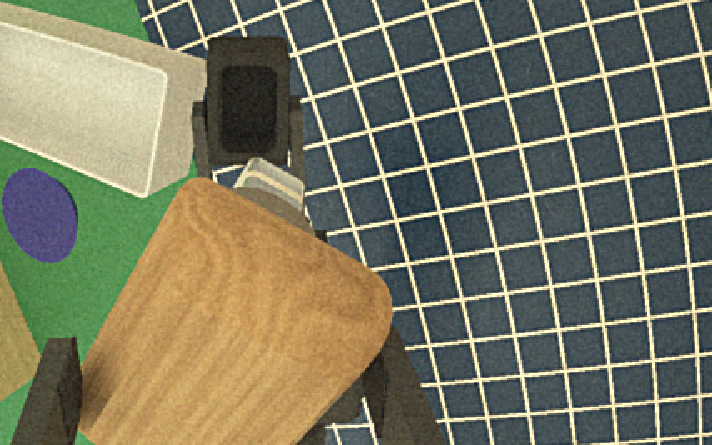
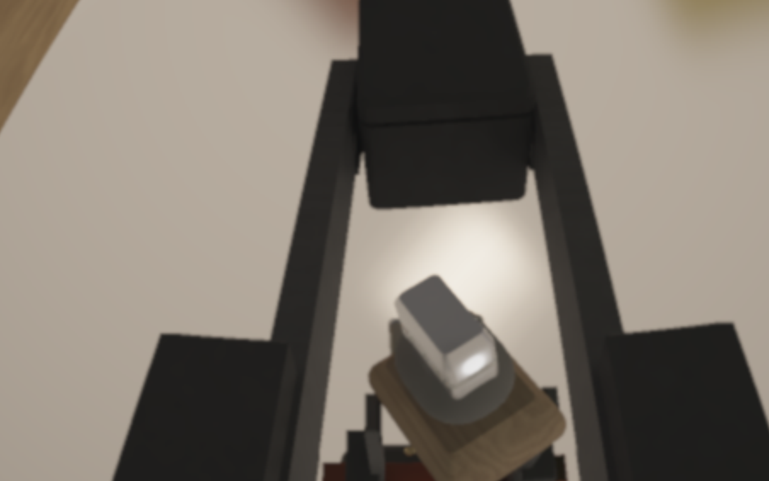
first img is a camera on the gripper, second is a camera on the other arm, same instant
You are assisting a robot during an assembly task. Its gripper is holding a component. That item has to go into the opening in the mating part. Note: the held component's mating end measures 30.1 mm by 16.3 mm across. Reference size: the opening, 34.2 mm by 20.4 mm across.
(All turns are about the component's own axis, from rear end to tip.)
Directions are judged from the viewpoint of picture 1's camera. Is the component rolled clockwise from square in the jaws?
yes

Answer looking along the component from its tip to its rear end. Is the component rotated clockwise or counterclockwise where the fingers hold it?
counterclockwise
